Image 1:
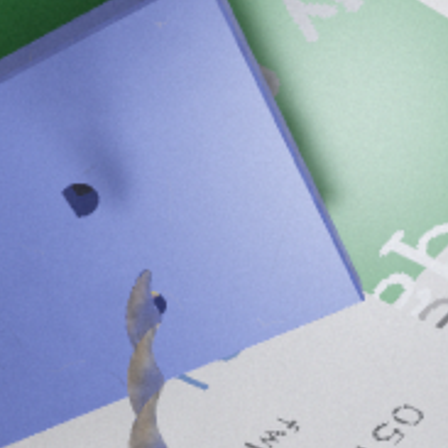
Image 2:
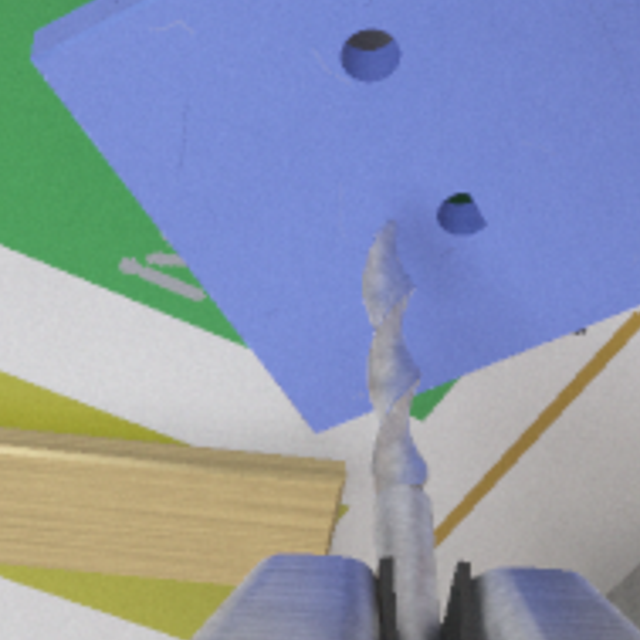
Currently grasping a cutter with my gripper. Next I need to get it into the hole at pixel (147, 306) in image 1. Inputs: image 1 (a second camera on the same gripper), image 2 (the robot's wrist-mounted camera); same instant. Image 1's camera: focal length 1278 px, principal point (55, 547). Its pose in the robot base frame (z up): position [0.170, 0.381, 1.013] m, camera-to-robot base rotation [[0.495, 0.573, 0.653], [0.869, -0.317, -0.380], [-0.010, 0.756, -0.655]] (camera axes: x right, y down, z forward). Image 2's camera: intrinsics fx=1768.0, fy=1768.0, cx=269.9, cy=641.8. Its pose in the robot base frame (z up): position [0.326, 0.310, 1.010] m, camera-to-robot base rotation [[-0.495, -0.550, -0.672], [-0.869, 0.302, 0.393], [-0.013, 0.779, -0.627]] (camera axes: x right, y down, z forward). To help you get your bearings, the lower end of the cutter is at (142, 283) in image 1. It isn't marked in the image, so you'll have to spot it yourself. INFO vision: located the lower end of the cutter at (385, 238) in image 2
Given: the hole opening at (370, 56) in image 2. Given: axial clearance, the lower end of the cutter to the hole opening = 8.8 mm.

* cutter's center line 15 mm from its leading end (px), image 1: (145, 378)
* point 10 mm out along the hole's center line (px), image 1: (150, 362)
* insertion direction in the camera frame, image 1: [0.01, -0.76, 0.65]
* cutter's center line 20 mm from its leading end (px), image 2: (396, 417)
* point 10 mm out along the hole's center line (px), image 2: (373, 135)
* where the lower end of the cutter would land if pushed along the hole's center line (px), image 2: (382, 168)
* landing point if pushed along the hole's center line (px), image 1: (139, 234)

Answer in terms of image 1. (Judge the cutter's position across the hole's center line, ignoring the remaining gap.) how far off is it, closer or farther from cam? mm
closer, 10.2 mm

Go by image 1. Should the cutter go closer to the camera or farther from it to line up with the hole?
Farther
